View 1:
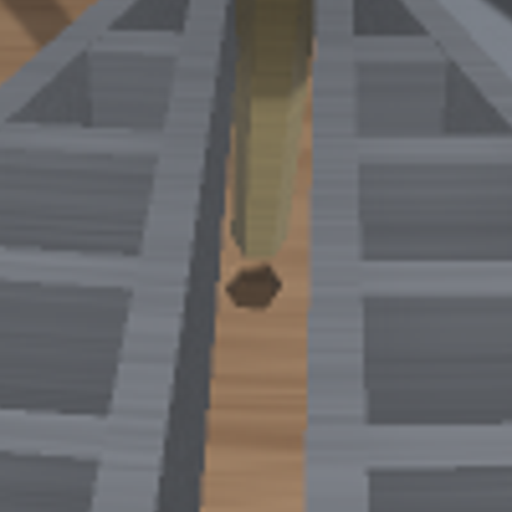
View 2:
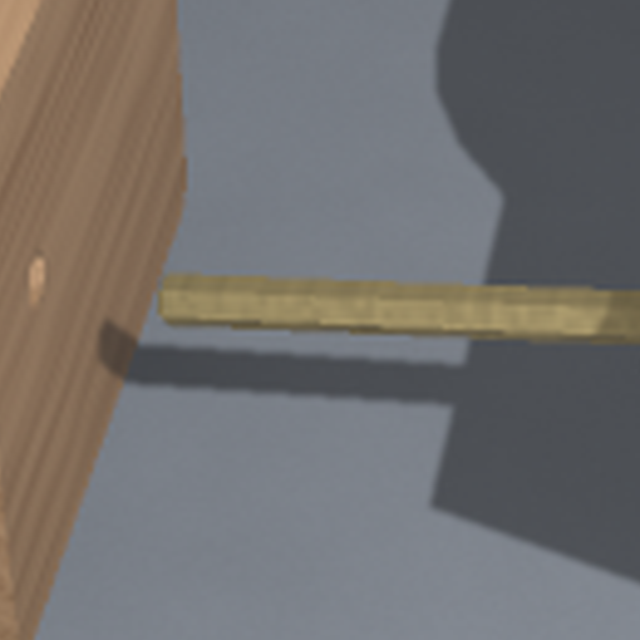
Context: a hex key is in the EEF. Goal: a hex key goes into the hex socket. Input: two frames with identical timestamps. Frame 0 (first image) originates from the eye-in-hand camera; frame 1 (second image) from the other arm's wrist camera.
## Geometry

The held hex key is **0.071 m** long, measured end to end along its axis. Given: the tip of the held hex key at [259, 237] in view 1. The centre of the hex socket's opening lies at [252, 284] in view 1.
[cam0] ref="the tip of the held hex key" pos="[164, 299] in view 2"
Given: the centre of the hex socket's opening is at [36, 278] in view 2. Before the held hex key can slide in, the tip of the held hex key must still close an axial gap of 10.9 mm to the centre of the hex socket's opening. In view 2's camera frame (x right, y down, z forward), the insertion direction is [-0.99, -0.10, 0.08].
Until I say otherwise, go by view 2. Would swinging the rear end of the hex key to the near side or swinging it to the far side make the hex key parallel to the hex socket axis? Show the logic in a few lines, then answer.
If it were straight, the hex key would be seen about 78° from end-on
It's seen about 72° from end-on
Its rear end leans 78 - 72 = 6° to the near side, so its tip points to the far side
=> far side

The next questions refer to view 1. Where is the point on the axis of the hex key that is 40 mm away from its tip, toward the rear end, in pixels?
[272, 53]

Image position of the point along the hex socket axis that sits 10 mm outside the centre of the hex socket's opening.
[248, 240]

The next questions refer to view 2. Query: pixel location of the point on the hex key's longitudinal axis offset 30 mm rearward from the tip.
[521, 313]

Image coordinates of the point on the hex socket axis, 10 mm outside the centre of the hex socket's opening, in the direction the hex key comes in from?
[155, 291]

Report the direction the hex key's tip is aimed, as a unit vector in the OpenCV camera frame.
[-0.98, -0.03, 0.19]

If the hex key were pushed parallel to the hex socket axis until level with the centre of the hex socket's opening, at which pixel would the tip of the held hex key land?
[34, 285]

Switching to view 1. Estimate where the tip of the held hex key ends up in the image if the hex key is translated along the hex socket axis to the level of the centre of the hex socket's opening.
[262, 285]
